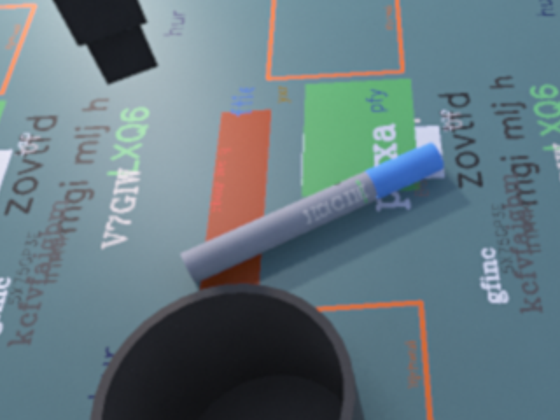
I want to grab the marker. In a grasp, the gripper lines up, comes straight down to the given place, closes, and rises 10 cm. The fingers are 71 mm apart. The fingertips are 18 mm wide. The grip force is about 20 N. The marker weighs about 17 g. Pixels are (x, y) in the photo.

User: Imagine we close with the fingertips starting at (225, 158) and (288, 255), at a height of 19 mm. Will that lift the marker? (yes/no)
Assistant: no
